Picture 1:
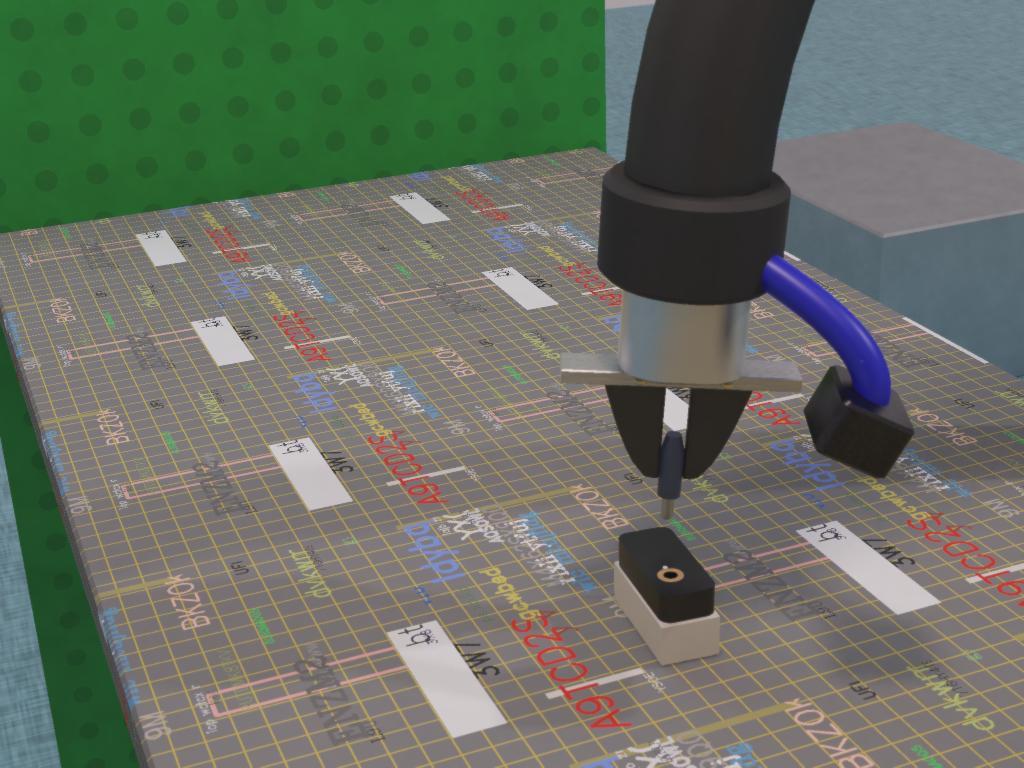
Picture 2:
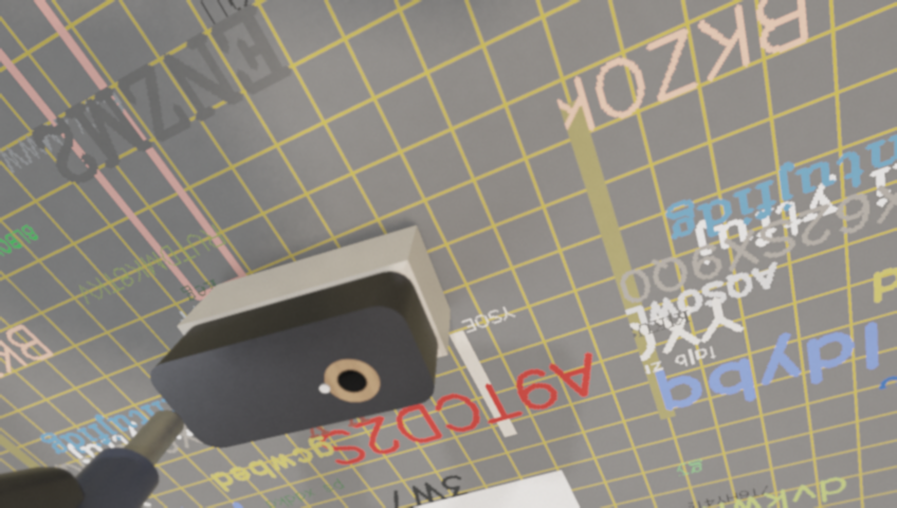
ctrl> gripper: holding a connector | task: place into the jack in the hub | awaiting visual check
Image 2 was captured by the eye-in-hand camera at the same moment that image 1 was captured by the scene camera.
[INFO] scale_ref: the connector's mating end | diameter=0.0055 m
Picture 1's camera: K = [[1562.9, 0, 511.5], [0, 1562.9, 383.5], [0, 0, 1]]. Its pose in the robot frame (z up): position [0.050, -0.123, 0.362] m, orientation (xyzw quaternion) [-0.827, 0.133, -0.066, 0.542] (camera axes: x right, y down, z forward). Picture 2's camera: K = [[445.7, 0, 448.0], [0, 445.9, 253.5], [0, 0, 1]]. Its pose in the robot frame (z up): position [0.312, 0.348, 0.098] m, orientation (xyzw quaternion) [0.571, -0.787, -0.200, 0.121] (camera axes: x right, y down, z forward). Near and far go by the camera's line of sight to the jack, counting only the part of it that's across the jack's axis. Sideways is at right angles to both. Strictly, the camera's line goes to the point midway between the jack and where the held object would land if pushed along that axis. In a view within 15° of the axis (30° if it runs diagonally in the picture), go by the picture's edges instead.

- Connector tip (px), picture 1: (666, 517)
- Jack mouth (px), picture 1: (670, 575)
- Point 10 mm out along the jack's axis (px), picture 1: (670, 553)
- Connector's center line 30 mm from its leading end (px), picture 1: (672, 453)
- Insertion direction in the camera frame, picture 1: [0.03, 0.91, 0.40]
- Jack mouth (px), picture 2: (352, 381)
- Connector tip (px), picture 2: (171, 419)
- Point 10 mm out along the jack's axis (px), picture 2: (338, 421)
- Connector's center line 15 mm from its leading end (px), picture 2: (106, 495)
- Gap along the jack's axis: 11 mm
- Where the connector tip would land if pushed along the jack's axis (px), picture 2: (203, 376)
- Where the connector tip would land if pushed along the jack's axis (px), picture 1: (666, 539)
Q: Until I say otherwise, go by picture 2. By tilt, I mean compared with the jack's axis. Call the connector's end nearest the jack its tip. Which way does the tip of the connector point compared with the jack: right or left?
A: Right
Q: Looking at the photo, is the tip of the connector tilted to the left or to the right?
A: To the right.
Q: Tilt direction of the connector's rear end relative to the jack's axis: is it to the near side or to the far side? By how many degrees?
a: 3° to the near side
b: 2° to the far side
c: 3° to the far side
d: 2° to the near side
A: a
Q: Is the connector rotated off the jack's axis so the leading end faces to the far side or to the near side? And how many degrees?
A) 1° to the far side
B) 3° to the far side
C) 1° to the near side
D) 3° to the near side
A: B
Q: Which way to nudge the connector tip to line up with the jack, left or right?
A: Right
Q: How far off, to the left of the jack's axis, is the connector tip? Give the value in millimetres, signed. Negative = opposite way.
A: 25
